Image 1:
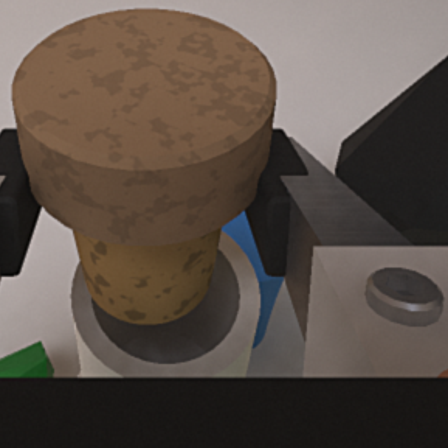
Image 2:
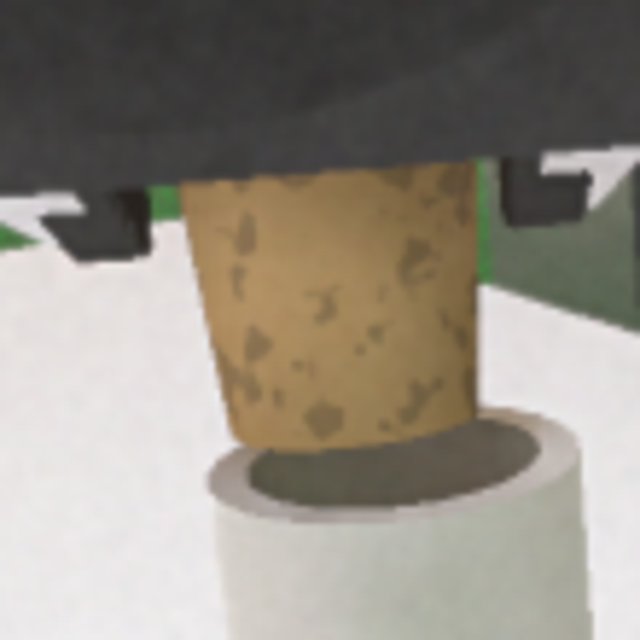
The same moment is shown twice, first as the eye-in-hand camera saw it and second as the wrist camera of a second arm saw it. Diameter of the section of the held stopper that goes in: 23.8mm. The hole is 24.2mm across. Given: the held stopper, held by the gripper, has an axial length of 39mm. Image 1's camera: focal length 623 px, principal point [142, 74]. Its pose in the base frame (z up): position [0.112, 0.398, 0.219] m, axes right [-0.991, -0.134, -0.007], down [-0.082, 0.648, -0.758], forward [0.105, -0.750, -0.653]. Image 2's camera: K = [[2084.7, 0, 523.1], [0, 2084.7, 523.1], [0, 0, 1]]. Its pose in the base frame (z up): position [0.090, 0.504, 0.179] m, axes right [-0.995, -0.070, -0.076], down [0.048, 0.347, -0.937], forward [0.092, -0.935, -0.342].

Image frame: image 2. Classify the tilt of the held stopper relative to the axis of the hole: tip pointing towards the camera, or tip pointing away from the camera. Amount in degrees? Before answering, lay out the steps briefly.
If it were straight, the held stopper would be seen about 73° from end-on
It's seen about 78° from end-on
Its tail end leans 78 - 73 = 5° away from the camera, so its tip points towards the camera
Answer: towards, 5°
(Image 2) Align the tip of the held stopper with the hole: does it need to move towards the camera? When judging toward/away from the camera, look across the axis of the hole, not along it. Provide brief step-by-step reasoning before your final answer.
Image 2: tip at [355, 419], hole at [393, 459]
Image 1: tip at [147, 266], hole at [165, 289]
Let g be the gap along the axis, d the offset away from image 2's camera, and s the offset to the right in image 2
s ≈ -2.7 mm
In image 2 it looks 3.6 mm out along the axis: 0.95 g + 0.31 d = 3.6
In image 1 it looks 3.4 mm out along the axis: 0.5 g + 0.86 d + 0.08 s = 3.4
Solving: g = 3.0 mm, d = 2.5 mm
Answer: yes
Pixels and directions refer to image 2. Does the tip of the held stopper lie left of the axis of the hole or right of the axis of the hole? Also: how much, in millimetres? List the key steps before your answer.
Tip at [355, 419], hole at [393, 459]
Gap along the axis ≈ 3.0 mm
Pushed straight in, it lands at [359, 453]
Its miss has a component of 33.0 px left
Scale that way ≈ 12.16 px/mm
Offset = 33.0 / 12.16 = 2.7 mm
Answer: left, 2.7 mm
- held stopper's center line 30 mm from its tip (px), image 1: [144, 124]
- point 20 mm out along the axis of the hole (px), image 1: [167, 213]
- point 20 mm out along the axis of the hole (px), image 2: [368, 218]
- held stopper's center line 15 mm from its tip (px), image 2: [334, 238]
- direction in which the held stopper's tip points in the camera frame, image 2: [0.09, 0.96, 0.26]
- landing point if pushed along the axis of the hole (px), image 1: [148, 276]
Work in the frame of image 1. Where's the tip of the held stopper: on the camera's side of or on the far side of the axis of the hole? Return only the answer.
far side
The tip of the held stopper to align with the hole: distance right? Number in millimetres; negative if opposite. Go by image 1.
2.9
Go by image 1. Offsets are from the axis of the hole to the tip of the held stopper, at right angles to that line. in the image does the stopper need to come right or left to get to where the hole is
right
